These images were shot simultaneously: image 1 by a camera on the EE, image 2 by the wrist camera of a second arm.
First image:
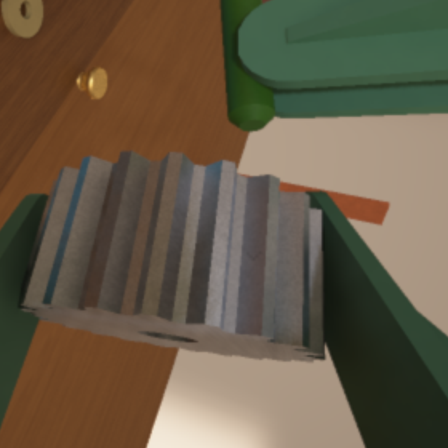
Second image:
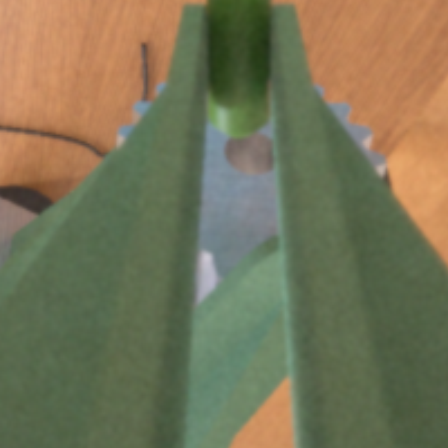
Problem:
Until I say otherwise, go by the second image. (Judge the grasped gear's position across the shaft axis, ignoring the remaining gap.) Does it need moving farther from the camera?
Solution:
No.
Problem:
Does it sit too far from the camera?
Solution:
Yes.
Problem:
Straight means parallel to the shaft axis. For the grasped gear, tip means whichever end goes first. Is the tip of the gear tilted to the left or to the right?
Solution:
The tip is tilted to the right.
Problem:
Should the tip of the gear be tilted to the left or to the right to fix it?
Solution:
The tip should be tilted to the left.
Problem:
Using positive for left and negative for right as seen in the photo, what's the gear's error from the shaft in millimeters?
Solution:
-1.9 mm
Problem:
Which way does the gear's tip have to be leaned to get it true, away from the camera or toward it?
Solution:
Away
